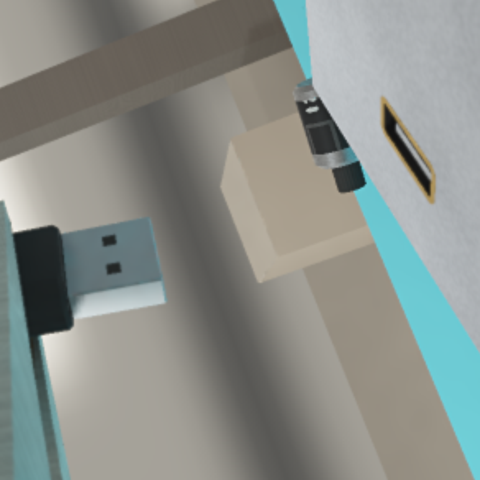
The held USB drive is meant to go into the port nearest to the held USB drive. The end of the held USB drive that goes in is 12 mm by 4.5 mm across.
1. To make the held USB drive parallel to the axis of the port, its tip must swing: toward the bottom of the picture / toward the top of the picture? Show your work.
Tip at (158, 258)
10 mm back along its center line: (81, 273)
If it were straight, that would be at (84, 285)
The difference has a component of 12.9 px toward the top of the picture
At about 7.73 px/mm, that's 12.9 / 7.73 = 1.7 mm
Its back end leans asin(1.7 / 10) = 10° that way, so its tip points toward the bottom of the picture
So: Up
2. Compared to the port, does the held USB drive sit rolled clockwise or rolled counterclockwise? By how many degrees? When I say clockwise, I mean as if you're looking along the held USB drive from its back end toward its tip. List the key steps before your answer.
Across its tip, its midline runs from (156, 245) to (160, 271)
Matched to the port, that would run from (156, 248) to (160, 268)
So it's rolled about 10° counterclockwise
So: Counterclockwise, 10°
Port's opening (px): (406, 149)
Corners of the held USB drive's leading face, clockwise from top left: (149, 215), (163, 278), (167, 303), (154, 240)
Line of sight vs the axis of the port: 74°
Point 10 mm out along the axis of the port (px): (327, 178)
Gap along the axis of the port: 33.0 mm
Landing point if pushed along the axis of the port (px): (417, 164)
